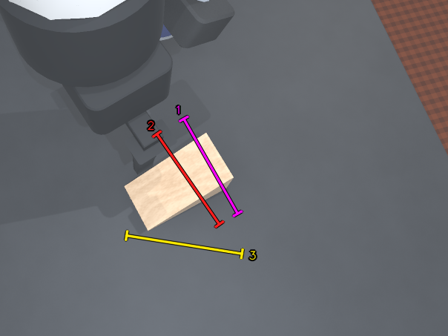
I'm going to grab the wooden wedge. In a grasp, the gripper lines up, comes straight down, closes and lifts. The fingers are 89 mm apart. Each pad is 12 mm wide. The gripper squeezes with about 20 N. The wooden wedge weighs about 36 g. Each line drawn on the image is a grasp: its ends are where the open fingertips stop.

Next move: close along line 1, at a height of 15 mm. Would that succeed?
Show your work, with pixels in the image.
Open fingertips: [183, 118] and [237, 213]
Way in: clear.
The fingers overlap it by 21 mm from their tips.
Width at the pads: 40 mm
Once gripped, the pads press on it head-on.
Weight: about 36 g
Center of mass: [187, 178], 23 mm horizontally from the middle of where it's gripped
The pads can hold that.
Answer: Yes
